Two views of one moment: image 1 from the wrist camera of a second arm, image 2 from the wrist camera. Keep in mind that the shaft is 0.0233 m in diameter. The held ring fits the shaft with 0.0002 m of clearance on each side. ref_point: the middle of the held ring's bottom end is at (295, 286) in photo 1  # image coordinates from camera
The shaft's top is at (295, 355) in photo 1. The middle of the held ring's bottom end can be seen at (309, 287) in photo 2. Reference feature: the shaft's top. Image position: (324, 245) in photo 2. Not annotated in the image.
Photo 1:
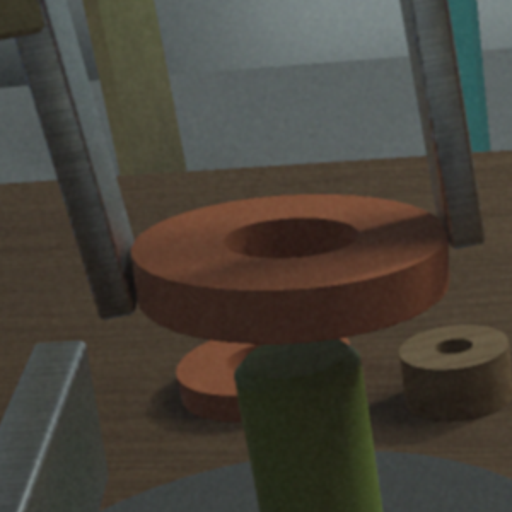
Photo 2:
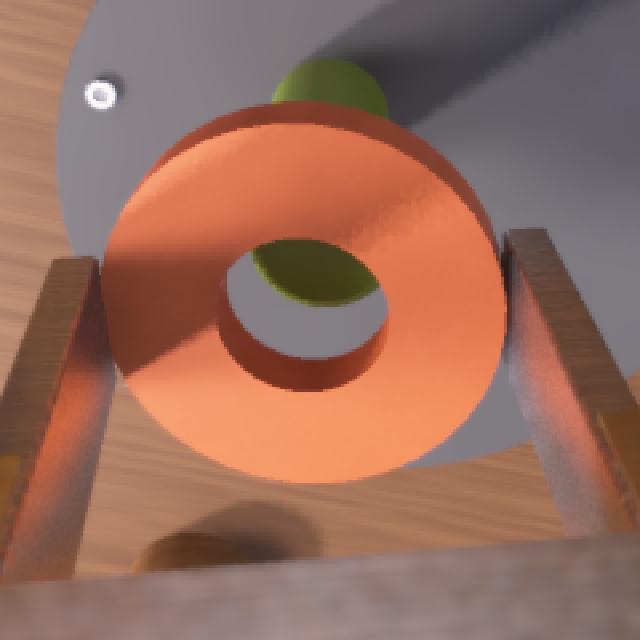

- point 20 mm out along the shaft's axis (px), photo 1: (278, 251)
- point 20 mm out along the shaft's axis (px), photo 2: (322, 307)
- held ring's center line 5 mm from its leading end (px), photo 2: (305, 303)
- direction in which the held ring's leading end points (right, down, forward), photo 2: [0.04, -0.47, 0.88]
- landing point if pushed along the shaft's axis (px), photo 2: (311, 248)
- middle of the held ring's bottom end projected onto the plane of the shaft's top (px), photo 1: (306, 353)
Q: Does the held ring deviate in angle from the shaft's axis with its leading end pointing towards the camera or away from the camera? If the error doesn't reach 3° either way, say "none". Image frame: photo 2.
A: none
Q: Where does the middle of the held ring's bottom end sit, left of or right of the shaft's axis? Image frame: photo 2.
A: left
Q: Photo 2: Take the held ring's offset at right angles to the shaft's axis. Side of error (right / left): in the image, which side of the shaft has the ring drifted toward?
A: Left
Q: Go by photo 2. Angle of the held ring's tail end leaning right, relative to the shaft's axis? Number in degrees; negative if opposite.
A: -5
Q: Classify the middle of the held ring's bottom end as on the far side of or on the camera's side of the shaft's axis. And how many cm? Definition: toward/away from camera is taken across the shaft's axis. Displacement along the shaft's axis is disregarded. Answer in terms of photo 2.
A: far side, 0.06 cm
